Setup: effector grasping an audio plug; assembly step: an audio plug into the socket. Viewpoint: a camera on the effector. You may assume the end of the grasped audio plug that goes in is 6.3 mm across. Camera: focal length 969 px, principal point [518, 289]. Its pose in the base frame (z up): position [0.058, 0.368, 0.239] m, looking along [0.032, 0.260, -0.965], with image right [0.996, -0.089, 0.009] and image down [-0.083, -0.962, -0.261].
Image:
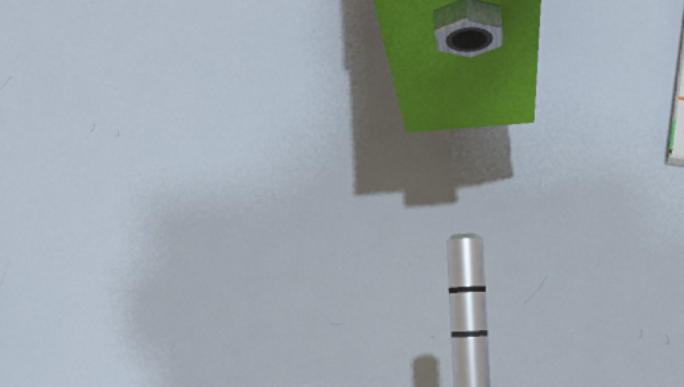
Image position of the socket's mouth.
[469, 39]

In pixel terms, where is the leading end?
[464, 234]

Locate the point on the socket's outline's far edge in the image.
[469, 48]

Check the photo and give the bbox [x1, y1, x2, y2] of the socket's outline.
[451, 30, 487, 49]

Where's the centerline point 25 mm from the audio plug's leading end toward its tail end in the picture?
[471, 380]

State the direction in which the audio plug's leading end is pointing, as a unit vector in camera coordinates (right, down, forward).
[-0.05, -1.00, 0.03]

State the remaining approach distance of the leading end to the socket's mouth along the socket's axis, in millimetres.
38.4 mm

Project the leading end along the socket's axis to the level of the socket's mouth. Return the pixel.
[448, 34]

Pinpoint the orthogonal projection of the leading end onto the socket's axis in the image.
[485, 237]

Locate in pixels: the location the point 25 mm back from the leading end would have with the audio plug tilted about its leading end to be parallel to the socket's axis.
[475, 378]

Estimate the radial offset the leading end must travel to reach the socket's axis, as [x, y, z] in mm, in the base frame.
[3.6, 0.0, -2.3]

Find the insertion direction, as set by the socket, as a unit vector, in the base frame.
[0.00, 1.00, 0.00]

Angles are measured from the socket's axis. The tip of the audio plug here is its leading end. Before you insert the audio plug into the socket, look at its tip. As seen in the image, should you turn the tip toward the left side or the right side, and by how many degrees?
The left side, 2 degrees

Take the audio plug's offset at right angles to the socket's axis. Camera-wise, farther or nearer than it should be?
Nearer

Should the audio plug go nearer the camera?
No

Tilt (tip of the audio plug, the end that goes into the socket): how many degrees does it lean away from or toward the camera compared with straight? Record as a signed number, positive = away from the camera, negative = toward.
-13°

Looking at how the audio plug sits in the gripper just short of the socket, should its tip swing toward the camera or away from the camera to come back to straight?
Its tip should swing 13° away from the camera.

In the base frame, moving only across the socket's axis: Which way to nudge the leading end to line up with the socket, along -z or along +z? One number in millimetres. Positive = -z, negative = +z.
2.3
